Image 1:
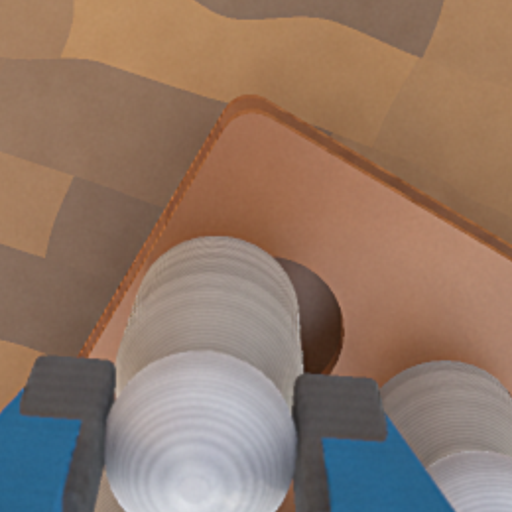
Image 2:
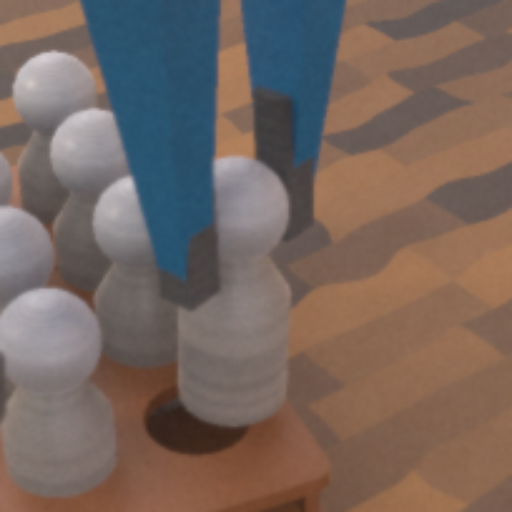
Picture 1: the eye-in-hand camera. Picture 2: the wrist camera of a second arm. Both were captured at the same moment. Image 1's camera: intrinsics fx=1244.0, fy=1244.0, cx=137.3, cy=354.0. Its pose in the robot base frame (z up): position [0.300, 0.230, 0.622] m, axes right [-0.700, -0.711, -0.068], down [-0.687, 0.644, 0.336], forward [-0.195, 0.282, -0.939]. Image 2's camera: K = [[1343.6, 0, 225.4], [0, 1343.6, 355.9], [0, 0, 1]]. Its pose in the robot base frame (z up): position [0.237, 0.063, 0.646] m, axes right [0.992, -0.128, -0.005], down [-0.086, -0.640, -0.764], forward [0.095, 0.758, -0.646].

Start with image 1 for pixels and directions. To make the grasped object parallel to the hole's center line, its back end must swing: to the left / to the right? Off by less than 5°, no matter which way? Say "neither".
neither

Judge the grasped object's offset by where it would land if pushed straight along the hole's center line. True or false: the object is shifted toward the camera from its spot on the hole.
True

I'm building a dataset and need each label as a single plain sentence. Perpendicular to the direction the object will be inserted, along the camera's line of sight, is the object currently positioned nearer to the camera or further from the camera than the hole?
It is positioned nearer to the camera.
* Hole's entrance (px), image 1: [263, 333]
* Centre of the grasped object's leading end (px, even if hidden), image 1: [216, 314]
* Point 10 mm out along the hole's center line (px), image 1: [265, 358]
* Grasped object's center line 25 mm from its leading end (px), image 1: [208, 381]
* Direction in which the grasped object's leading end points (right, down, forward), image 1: [0.10, -0.34, 0.94]
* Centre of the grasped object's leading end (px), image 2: [232, 392]
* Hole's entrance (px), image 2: [197, 417]
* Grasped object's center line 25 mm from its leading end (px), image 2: [234, 293]
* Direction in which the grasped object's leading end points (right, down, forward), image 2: [-0.01, 0.78, 0.63]
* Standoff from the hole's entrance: 4.4 mm
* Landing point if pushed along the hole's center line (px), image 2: [232, 408]
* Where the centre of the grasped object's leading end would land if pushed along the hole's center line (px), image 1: [216, 304]

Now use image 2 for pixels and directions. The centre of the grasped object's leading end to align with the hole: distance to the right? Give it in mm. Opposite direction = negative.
-7.3

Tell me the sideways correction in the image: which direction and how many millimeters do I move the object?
Left, 7.3 mm
